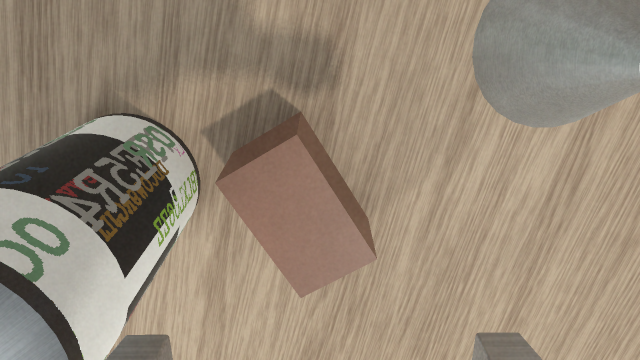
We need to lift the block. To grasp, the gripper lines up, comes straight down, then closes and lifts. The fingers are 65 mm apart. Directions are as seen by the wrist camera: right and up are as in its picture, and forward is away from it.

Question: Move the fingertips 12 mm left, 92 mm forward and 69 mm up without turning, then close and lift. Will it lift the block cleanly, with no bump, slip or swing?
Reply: No.

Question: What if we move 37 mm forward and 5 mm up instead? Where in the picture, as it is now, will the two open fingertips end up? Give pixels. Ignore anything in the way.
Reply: [213, 286] and [430, 285]
